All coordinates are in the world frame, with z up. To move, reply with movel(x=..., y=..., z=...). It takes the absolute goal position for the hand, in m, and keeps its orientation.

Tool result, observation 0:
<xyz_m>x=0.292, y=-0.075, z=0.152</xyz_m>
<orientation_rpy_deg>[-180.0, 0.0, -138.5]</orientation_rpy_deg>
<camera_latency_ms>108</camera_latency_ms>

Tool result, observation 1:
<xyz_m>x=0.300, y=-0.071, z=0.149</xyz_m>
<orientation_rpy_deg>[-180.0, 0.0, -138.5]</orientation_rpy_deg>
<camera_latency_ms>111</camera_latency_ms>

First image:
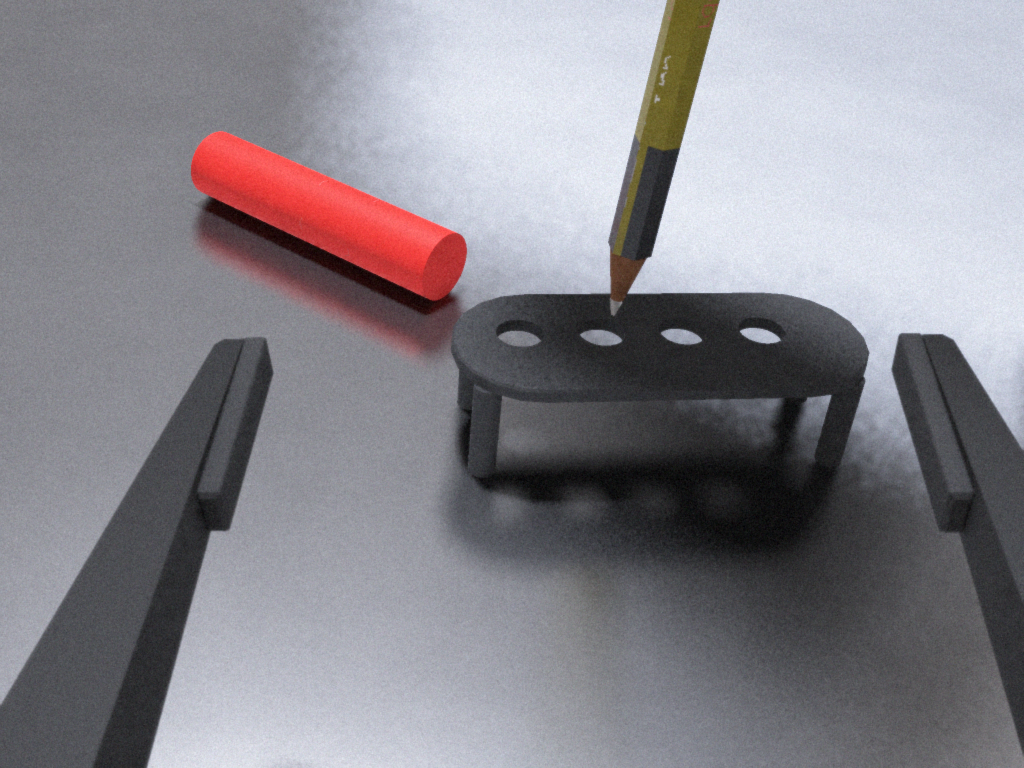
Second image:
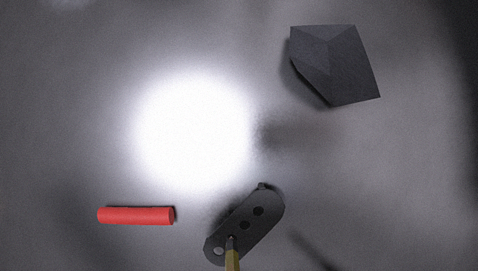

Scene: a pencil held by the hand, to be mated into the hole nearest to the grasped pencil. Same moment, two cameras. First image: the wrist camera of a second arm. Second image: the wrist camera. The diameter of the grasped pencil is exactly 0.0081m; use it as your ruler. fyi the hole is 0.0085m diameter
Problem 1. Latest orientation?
[-180.0, 0.0, -138.5]
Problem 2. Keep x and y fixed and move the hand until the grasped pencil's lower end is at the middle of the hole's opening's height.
movel(x=0.300, y=-0.071, z=0.146)
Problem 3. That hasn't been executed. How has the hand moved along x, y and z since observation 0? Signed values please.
x=0.008, y=0.004, z=-0.003
